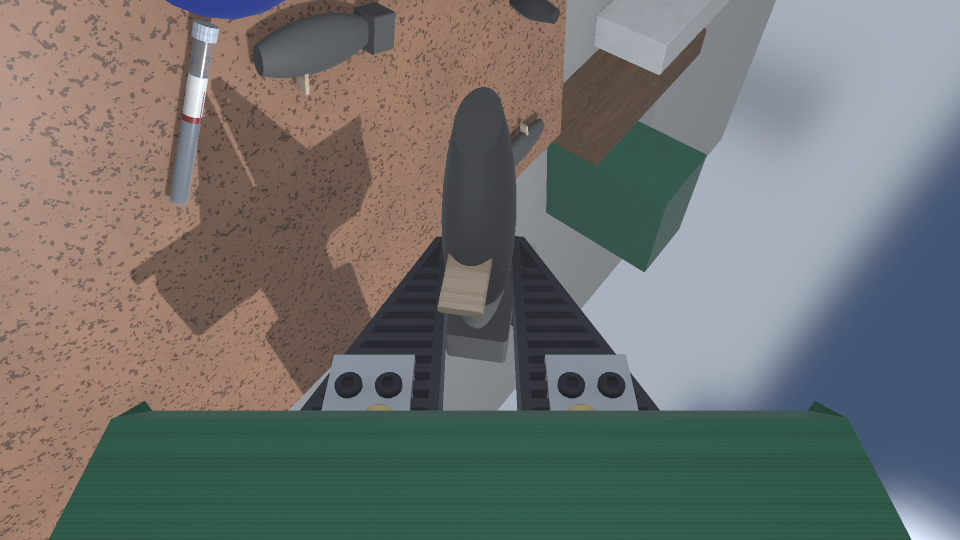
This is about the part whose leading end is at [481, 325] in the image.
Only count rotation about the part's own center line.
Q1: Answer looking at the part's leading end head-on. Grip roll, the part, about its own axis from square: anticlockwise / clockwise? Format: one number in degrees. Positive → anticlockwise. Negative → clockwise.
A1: 9
